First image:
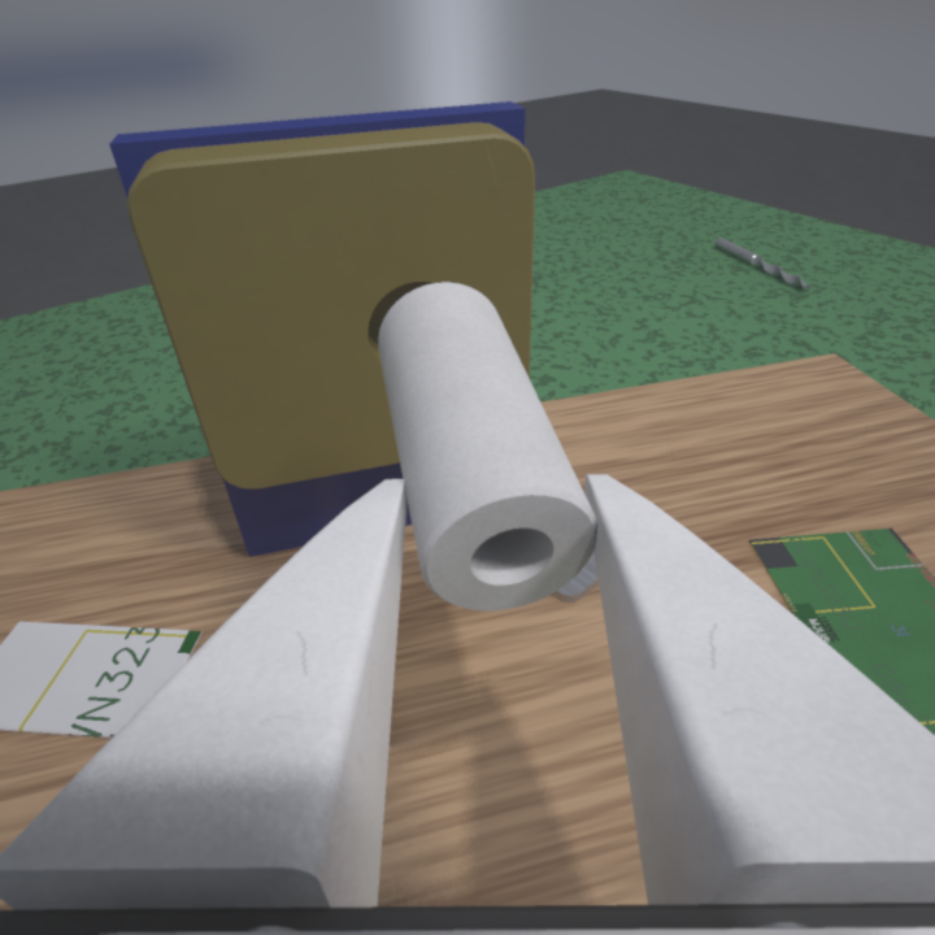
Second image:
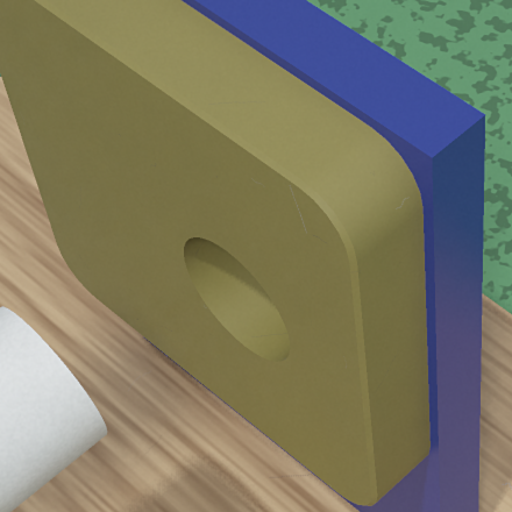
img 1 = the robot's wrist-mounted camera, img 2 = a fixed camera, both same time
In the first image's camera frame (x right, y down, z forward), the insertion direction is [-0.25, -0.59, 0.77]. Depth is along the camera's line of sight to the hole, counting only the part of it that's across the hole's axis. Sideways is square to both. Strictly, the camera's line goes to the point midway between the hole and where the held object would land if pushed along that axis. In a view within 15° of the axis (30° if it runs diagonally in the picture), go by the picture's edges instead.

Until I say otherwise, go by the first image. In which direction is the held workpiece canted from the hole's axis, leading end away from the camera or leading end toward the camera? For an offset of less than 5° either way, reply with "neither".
neither

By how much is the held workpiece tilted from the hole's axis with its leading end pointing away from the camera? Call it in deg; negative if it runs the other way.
-3

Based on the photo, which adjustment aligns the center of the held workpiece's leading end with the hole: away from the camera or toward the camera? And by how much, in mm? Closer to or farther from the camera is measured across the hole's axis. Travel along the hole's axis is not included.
15 mm away

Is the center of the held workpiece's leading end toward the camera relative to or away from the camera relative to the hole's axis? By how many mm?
15 mm toward

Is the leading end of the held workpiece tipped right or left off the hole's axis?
right

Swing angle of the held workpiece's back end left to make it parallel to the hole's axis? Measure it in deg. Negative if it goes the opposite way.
-5
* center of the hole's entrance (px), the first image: [418, 330]
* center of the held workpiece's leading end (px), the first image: [440, 341]
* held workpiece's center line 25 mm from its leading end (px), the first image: [462, 406]
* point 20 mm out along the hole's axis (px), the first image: [433, 363]
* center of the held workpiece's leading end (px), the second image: [53, 371]
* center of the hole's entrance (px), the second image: [236, 300]
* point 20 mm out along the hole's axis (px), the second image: [157, 363]
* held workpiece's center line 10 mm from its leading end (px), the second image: [7, 408]
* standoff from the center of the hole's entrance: 39 mm
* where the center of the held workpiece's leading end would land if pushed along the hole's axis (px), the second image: [220, 242]
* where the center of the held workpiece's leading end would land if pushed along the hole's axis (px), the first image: [408, 278]
